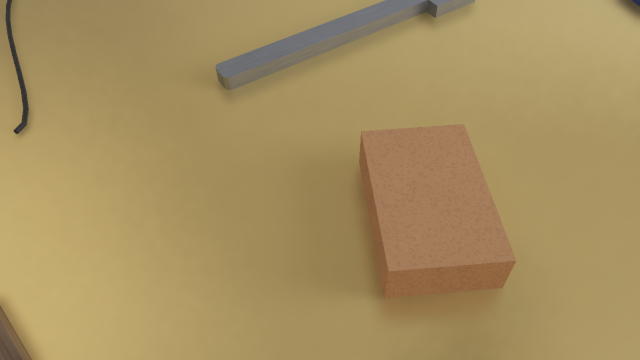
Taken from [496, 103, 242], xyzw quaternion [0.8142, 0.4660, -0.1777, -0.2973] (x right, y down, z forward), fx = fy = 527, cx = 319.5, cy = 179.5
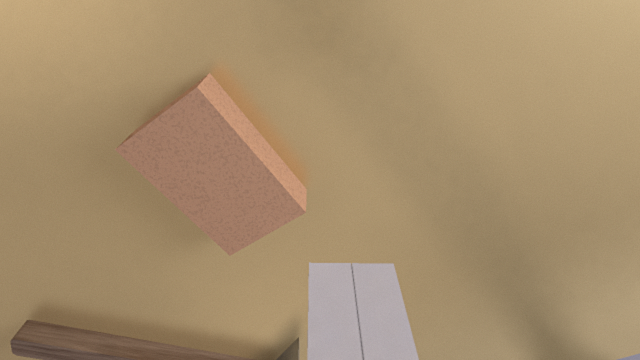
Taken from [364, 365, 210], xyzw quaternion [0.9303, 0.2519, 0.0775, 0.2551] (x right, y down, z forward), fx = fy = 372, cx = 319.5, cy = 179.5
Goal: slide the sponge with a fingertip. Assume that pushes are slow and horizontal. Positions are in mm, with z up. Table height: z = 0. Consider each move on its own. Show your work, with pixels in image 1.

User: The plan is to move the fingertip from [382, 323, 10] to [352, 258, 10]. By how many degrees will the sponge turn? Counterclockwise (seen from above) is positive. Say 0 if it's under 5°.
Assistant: Center of mass: [427, 204]
Path: [550, 162] to [430, 171]
Looking along the push, its line passes 26 mm right of the center of mass.
Pushing on the right turns it counterclockwise.
Answer: 28

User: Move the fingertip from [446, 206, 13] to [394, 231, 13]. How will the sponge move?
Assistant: Center of mass: [427, 204]
Path: [469, 350] to [439, 241]
Looking along the push, its line passes 1 mm right of the center of mass.
That leaves almost no lever to turn it.
Answer: It slides along with almost no turn.

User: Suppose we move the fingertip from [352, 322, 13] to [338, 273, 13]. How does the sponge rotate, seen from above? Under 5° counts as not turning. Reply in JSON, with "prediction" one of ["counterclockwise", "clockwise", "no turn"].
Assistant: Center of mass: [427, 204]
Path: [513, 130] to [436, 145]
Looking along the push, its line passes 41 mm right of the center of mass.
Pushing on the right turns it counterclockwise.
Answer: {"prediction": "counterclockwise"}

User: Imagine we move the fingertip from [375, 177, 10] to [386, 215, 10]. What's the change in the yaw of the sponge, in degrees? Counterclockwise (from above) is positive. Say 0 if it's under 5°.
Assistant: Center of mass: [427, 204]
Path: [330, 263] to [405, 247]
Looking along the push, its line passes 21 mm right of the center of mass.
Pushing on the right turns it counterclockwise.
Answer: 19

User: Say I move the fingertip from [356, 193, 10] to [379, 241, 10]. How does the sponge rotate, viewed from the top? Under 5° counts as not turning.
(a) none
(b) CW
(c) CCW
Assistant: Center of mass: [427, 204]
Path: [337, 223] to [436, 216]
Looking along the push, its line passes 6 mm right of the center of mass.
Pushing on the right turns it counterclockwise.
Answer: c

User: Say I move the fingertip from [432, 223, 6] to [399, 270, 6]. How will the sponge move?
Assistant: Center of mass: [427, 204]
Path: [474, 314] to [500, 225]
Looking along the push, its line passes 40 mm right of the center of mass.
Pushing on the right turns it counterclockwise.
Answer: It slides, and turns counterclockwise by about 40° (seen from above).
